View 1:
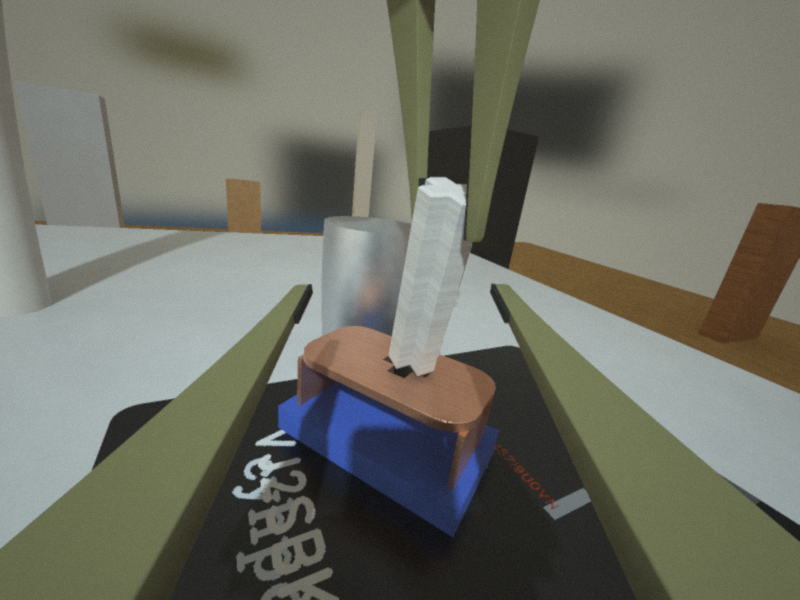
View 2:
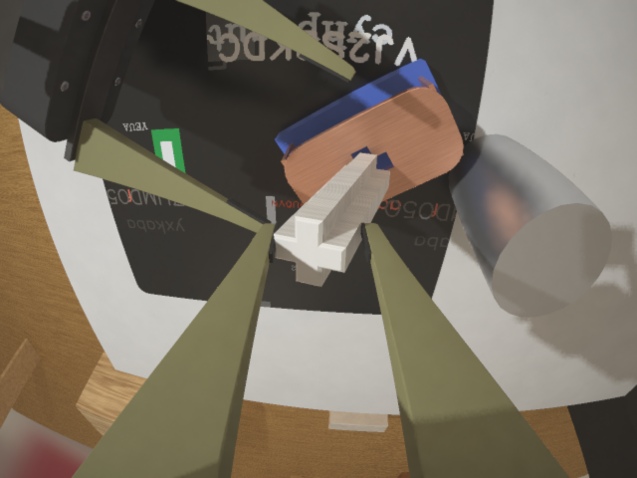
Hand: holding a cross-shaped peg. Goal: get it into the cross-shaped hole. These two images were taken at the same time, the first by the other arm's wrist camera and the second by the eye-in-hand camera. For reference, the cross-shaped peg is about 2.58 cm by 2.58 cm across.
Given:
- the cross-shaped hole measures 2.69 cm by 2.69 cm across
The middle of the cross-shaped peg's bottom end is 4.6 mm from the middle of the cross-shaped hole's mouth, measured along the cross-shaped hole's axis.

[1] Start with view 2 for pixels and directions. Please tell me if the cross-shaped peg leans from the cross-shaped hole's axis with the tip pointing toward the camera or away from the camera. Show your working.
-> Tip at [367, 175]
50 mm back along its center line: [343, 207]
If it were straight, that would be at [373, 221]
The difference has a component of 15.3 px toward the camera
At about 1.94 px/mm, that's 15.3 / 1.94 = 7.9 mm
Its rear end leans asin(7.9 / 50) = 9° that way, so its tip points away from the camera
=> away

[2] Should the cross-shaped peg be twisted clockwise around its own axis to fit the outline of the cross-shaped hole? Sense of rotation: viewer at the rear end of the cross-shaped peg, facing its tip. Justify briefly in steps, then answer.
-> Across its tip, its midline runs from [347, 172] to [387, 178]
Matched to the cross-shaped hole, that would run from [349, 182] to [385, 167]
So it's rolled about 31° clockwise
=> no

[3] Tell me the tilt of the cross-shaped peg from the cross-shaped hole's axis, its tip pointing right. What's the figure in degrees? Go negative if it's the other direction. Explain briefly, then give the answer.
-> Tip at [367, 175]
50 mm back along its center line: [343, 207]
If it were straight, that would be at [373, 221]
The difference has a component of 27.5 px left
At about 2.25 px/mm, that's 27.5 / 2.25 = 12.2 mm
Its rear end leans asin(12.2 / 50) = 14° that way, so its tip points right
=> +14

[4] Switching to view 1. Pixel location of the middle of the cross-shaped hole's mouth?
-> [408, 364]

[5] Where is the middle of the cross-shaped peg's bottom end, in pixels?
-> [413, 357]

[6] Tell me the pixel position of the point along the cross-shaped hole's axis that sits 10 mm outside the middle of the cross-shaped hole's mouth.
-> [410, 348]

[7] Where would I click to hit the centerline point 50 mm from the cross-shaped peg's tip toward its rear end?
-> [431, 281]

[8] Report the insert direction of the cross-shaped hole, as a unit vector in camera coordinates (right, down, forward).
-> [-0.12, 0.93, 0.34]

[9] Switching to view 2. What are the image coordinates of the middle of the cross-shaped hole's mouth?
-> [369, 169]

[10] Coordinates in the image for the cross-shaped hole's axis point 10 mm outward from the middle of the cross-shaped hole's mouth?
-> [370, 176]

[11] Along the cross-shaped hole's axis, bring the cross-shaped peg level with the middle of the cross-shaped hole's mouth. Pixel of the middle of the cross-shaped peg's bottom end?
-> [367, 172]

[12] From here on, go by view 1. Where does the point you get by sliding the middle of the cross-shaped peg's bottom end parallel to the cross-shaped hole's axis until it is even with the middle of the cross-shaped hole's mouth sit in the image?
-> [412, 365]

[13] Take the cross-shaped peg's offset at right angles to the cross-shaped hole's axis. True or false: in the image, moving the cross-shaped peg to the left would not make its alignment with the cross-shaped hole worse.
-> True

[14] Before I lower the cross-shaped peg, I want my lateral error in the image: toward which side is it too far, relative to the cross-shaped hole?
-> The right.

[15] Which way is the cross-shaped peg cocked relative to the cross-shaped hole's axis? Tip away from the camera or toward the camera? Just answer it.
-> away

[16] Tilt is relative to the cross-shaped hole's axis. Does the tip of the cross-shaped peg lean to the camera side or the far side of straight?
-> It leans to the far side, by 17°.
